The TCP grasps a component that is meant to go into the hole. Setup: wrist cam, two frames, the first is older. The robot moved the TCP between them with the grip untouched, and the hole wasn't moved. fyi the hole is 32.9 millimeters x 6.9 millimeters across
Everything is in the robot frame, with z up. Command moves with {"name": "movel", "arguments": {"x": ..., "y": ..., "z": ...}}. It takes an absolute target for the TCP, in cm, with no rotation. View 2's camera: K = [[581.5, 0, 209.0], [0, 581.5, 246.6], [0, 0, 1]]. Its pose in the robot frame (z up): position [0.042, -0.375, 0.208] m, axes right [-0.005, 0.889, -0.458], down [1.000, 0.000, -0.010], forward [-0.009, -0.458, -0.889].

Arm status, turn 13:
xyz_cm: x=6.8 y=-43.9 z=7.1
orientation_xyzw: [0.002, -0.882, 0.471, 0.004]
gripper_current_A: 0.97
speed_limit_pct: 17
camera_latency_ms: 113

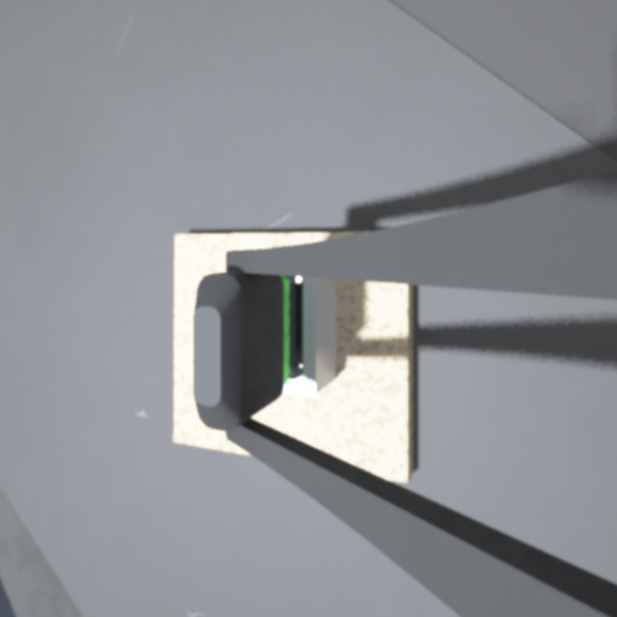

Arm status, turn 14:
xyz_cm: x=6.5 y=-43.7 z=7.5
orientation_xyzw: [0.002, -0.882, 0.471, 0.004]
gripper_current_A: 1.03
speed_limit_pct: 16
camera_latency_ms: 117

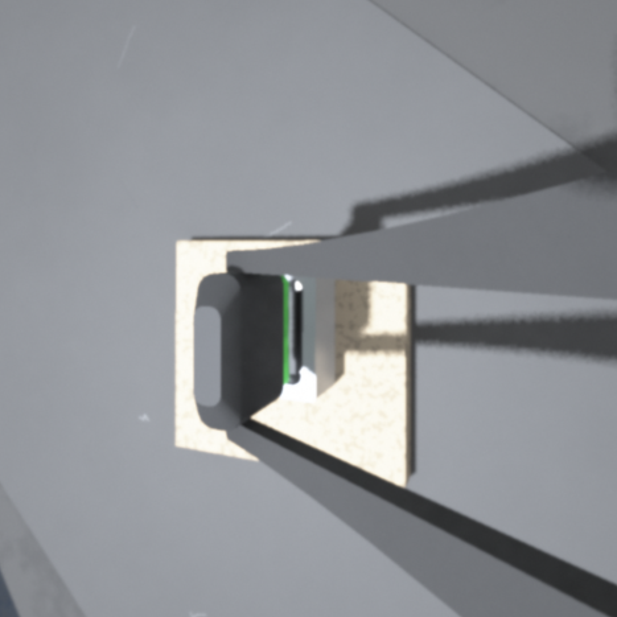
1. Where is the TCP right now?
x=6.5 y=-43.7 z=7.5

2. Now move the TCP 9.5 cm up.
{"name": "movel", "arguments": {"x": 6.5, "y": -43.7, "z": 17.0}}
